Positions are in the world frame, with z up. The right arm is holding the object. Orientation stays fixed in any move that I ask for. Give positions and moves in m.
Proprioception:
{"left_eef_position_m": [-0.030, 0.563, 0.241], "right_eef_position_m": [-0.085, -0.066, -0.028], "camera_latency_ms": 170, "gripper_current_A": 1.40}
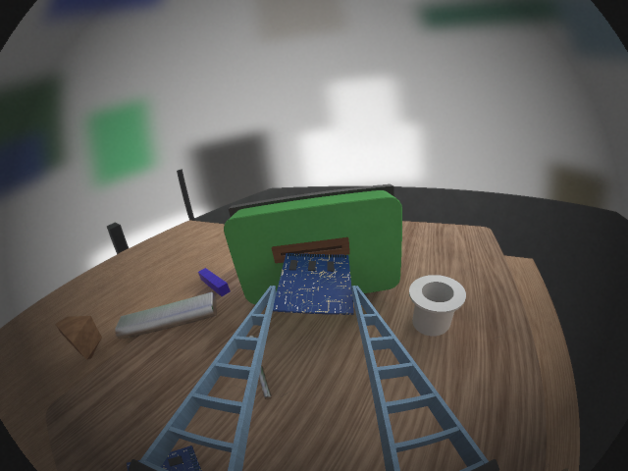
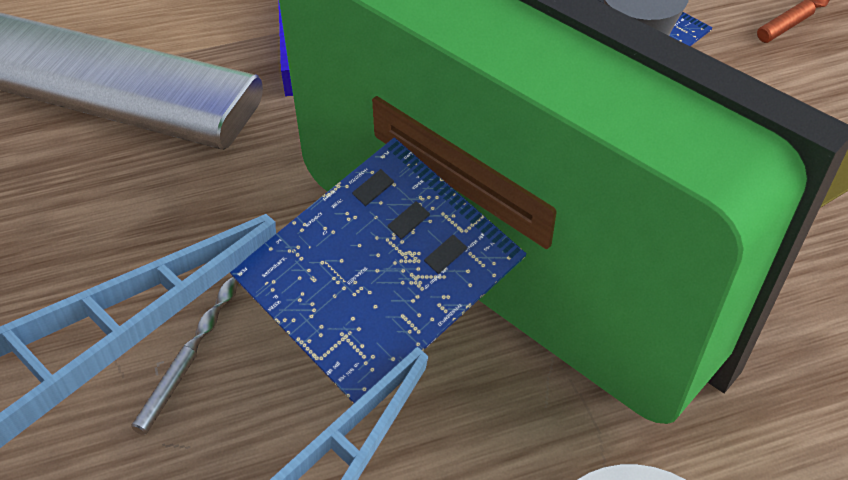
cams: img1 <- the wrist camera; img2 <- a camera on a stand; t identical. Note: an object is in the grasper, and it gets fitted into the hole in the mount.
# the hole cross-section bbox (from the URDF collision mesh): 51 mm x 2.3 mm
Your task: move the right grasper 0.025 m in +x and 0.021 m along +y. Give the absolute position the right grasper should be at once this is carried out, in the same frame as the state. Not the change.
[-0.060, -0.045, -0.028]

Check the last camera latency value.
170 ms
